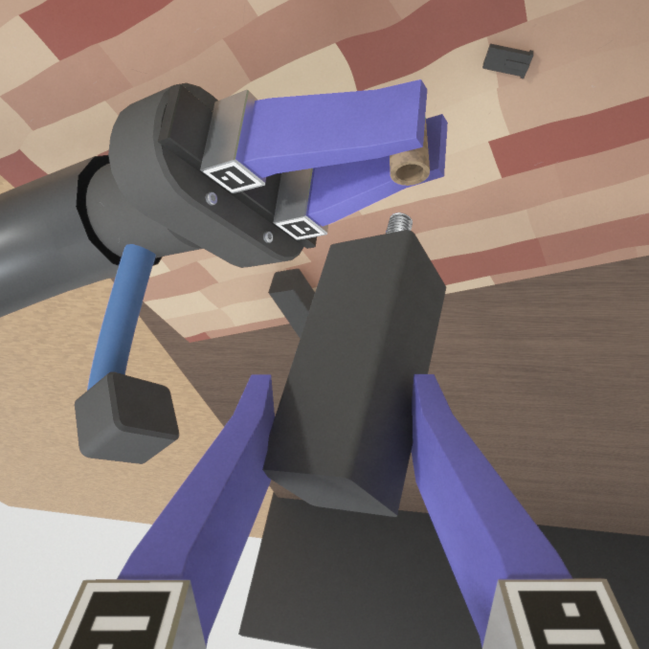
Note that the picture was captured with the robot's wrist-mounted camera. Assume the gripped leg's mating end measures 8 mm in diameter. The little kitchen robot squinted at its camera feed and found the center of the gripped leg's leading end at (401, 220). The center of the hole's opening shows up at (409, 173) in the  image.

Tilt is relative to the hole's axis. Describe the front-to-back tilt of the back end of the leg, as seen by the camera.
Leaning toward the camera

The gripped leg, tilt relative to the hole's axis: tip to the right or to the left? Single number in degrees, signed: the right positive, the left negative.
13

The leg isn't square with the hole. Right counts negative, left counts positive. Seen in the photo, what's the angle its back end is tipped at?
13°

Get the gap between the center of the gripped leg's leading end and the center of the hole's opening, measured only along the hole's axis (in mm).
15.3 mm

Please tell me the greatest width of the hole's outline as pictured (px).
28 px

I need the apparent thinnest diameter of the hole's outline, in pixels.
17 px

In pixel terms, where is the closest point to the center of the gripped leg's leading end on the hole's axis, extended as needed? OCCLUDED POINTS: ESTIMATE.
(412, 213)

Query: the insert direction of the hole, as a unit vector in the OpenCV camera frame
[0.00, -0.93, 0.36]

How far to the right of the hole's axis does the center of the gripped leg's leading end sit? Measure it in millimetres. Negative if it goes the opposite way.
-3.7

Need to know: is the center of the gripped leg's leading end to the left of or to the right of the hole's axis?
Left

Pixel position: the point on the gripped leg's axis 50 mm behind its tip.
(366, 349)

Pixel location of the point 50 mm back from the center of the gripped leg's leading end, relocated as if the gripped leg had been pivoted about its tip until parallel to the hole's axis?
(408, 366)

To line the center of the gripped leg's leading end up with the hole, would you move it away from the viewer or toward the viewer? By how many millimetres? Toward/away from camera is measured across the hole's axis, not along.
Toward, 3.8 mm

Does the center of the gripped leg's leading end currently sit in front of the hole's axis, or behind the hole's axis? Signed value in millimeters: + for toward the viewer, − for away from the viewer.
-3.8

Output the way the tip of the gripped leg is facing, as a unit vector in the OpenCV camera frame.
[0.26, -0.82, 0.51]
